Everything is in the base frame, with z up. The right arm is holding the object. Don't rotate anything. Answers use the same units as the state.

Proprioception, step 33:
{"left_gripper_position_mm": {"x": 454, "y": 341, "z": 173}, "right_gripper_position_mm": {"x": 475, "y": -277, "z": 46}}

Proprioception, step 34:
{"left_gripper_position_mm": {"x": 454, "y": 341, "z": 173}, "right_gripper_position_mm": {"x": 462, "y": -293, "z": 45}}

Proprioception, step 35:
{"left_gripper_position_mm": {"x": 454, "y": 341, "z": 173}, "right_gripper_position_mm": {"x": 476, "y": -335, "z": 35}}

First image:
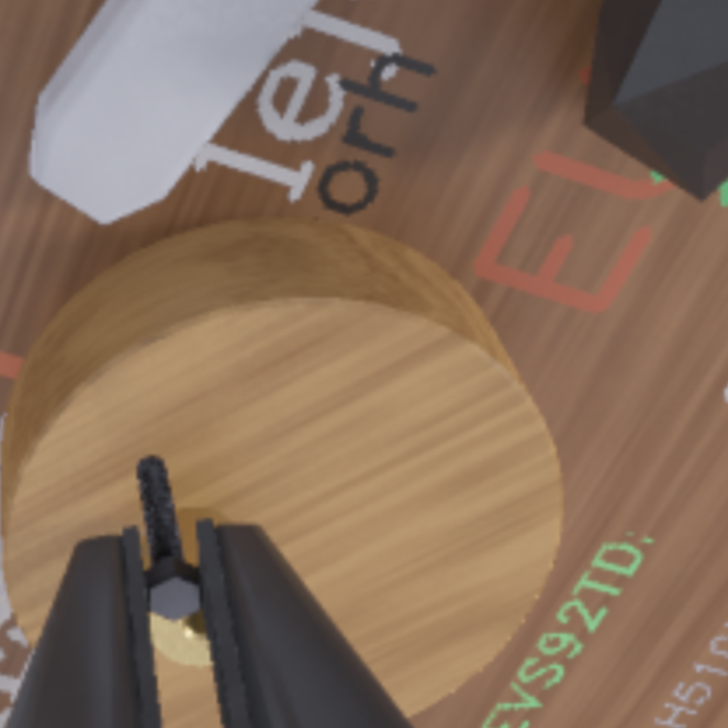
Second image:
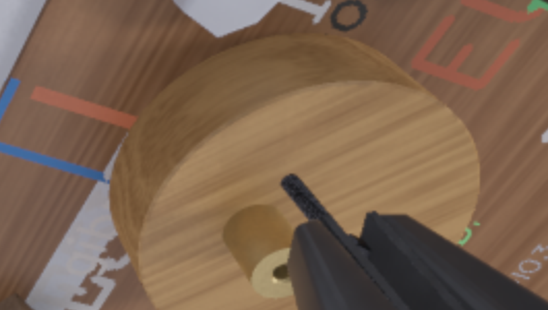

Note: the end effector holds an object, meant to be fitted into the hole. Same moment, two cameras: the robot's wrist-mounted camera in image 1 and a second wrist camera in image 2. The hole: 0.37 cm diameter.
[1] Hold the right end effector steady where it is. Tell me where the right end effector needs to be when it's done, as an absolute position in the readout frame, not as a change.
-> {"x": 476, "y": -335, "z": 35}

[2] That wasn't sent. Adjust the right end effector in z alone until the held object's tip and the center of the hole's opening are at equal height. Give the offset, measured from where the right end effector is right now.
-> {"x": 0, "y": 0, "z": -3}

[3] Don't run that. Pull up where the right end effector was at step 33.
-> {"x": 475, "y": -277, "z": 46}
